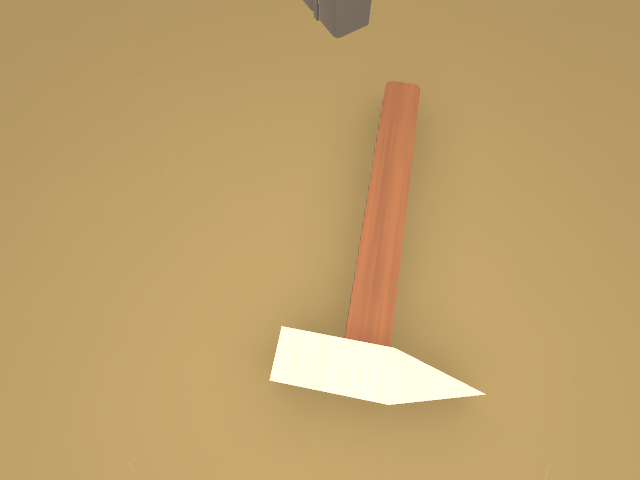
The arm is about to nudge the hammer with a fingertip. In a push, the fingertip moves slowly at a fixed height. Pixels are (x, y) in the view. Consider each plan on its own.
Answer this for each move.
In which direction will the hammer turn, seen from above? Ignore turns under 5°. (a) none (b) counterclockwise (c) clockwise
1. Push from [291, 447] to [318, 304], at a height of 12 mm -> c
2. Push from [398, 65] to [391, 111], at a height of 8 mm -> a
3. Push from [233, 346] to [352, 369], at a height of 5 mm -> b
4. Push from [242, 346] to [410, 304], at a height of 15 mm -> c
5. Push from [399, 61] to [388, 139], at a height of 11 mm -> a
